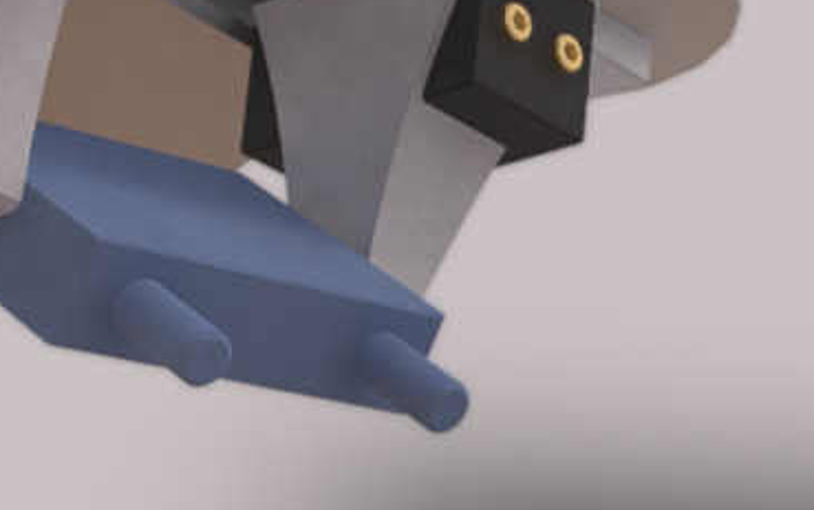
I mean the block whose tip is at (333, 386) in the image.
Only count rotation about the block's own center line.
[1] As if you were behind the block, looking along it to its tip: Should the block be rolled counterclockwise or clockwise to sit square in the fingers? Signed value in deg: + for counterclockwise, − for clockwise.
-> 10
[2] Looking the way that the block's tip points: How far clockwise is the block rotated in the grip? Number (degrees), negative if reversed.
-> 10
